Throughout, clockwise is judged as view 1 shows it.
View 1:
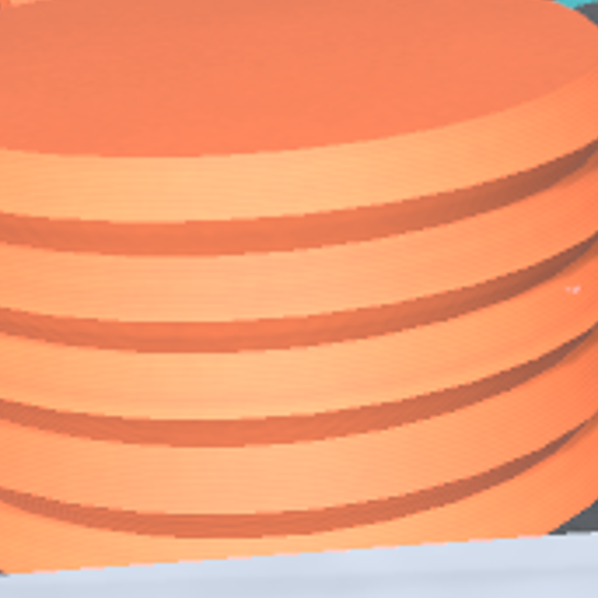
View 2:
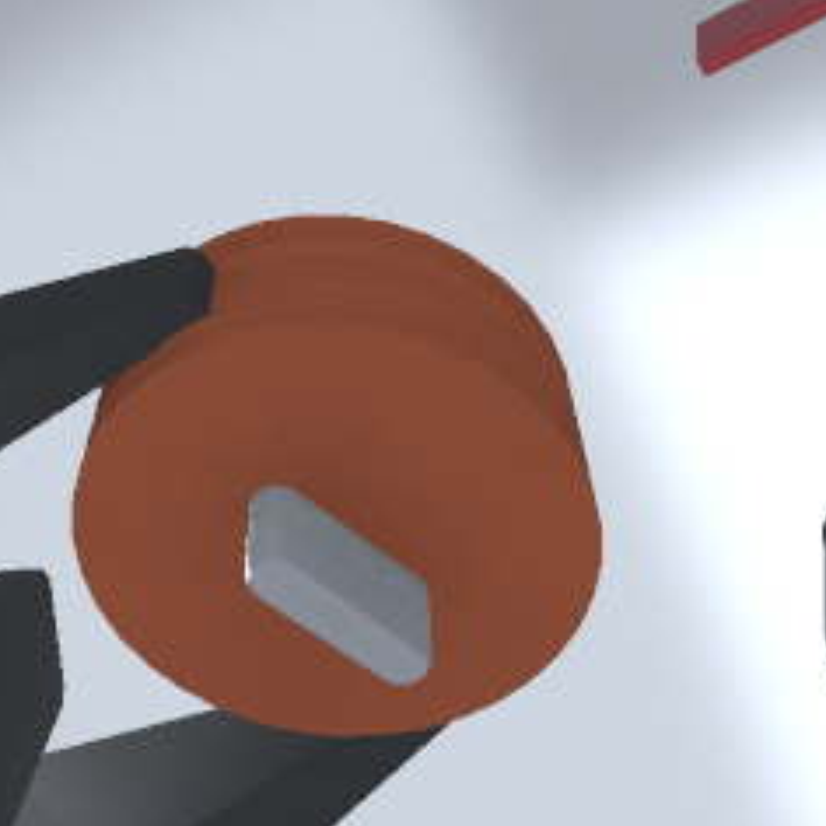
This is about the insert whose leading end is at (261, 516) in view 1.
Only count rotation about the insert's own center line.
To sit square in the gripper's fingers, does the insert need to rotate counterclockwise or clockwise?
Counterclockwise
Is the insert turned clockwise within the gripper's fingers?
Yes
